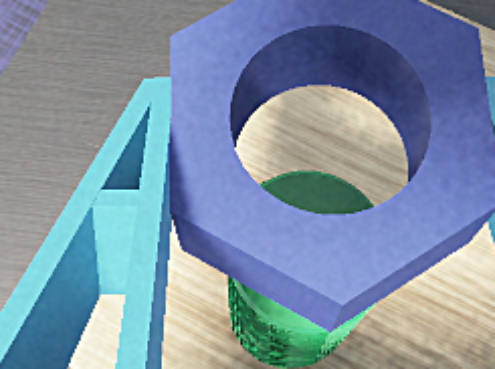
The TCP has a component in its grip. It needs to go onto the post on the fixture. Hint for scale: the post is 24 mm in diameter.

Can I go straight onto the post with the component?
No. Swing the component's rear end 2° down in the image, pivoting on its leading end. Move the component 1.4 mm left and 9.8 mm down in the image. Then push it straight on.
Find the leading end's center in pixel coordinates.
(320, 166)
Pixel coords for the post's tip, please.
(308, 248)
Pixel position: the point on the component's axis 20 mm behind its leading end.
(329, 117)
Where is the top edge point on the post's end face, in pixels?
(306, 173)
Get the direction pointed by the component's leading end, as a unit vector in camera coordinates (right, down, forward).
[0.01, 0.44, 0.90]
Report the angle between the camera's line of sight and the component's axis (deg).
18°
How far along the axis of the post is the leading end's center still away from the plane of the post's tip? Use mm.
Can't tell exactly when looking along the axis: roughly 0 to 10 mm. A side view would settle it.
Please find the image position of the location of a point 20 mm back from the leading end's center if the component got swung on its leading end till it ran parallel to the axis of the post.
(333, 123)
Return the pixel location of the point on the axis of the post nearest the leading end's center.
(312, 237)
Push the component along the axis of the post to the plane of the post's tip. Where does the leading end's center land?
(316, 180)
